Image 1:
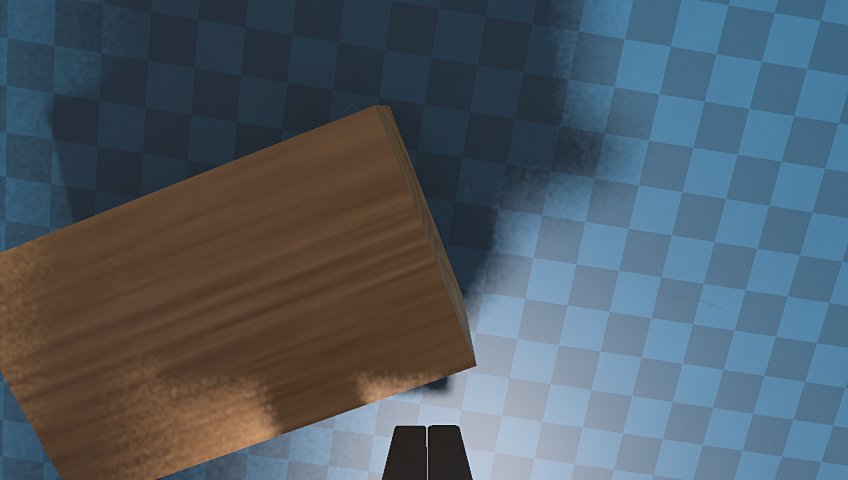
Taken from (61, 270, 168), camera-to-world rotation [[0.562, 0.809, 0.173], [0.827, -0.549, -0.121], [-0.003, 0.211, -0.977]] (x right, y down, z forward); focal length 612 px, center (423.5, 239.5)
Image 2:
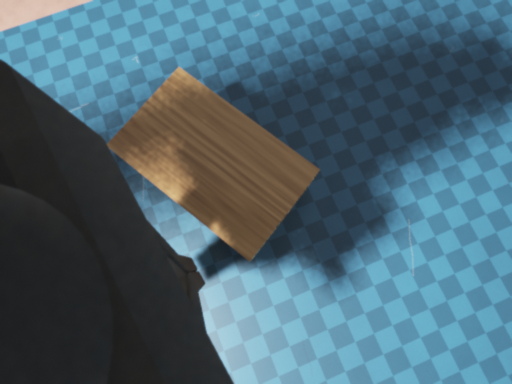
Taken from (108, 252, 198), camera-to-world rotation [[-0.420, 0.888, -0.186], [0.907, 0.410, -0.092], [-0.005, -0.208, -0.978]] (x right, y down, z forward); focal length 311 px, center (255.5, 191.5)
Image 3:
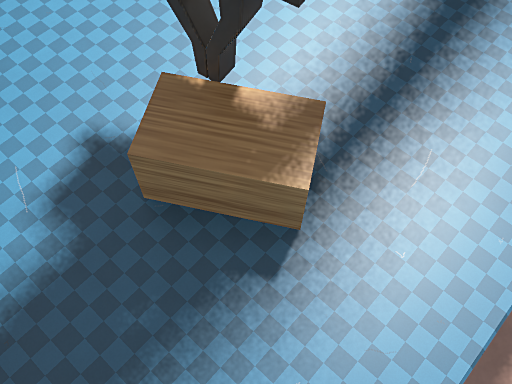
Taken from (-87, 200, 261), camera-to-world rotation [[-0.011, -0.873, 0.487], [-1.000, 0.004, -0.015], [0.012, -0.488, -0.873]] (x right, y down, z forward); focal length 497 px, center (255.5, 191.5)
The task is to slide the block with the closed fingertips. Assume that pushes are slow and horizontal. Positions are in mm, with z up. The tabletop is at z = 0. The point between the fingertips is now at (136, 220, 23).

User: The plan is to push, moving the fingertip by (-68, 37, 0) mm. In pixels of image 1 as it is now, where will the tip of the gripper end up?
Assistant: (393, 162)

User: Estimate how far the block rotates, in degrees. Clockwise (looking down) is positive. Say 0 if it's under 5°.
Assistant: -46
